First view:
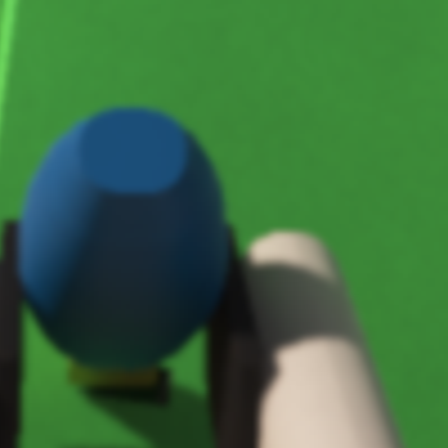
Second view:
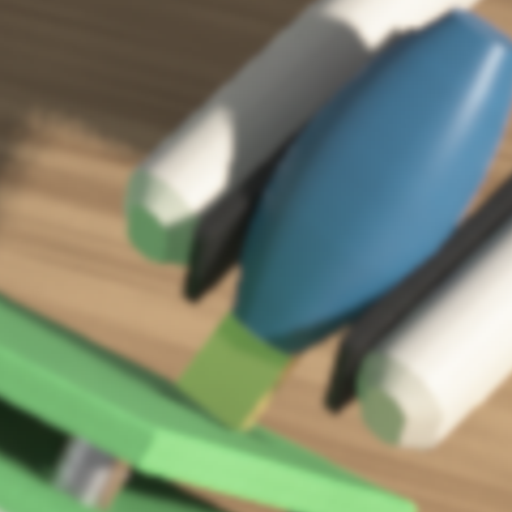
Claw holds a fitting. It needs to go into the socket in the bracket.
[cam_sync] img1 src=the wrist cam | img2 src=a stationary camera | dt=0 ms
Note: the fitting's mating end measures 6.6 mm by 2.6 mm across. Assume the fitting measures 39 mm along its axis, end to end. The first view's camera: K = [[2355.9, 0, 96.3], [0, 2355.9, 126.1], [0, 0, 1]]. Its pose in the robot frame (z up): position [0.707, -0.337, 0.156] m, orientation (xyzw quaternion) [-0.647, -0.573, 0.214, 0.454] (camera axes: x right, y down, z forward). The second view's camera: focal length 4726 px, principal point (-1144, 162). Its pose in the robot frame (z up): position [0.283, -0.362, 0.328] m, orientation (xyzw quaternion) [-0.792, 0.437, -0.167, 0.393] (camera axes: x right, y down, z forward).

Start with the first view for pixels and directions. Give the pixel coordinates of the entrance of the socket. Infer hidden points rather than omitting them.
(125, 380)

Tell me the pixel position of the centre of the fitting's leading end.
(111, 370)

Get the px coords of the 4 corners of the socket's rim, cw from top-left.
(83, 355), (170, 369), (166, 405), (79, 391)

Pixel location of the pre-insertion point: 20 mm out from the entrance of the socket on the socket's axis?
(193, 331)

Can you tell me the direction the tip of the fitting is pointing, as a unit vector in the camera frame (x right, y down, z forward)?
[-0.03, 0.44, 0.90]

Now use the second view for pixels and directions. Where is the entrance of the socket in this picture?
(193, 410)

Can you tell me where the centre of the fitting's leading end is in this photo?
(211, 407)

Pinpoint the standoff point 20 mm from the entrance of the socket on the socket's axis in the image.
(303, 196)

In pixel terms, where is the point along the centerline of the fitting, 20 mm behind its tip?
(350, 216)

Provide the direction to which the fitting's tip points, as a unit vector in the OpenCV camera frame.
[-0.46, 0.80, 0.38]

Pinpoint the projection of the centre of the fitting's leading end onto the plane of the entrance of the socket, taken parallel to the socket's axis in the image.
(206, 417)

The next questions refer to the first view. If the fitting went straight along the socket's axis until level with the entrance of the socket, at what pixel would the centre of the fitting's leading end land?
(108, 372)

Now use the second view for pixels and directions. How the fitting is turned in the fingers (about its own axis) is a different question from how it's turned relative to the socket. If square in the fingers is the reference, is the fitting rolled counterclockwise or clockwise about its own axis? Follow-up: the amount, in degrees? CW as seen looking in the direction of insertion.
0.0 degrees

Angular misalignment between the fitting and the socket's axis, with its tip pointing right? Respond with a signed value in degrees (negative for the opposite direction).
-8.3

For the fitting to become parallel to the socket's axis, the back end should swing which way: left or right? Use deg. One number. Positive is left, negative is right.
+8.3

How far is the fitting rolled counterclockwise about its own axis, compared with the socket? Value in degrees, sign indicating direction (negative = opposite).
+5.0

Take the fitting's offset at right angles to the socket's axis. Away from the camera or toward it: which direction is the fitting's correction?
Away from the camera.

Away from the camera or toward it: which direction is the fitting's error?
Toward the camera.

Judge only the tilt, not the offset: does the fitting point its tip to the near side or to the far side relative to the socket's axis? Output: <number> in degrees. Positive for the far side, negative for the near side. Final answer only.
+12.6

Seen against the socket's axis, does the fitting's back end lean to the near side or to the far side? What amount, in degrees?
12.6 degrees to the near side

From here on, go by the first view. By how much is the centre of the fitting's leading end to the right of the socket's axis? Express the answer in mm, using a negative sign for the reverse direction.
-1.3

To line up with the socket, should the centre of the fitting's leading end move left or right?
right
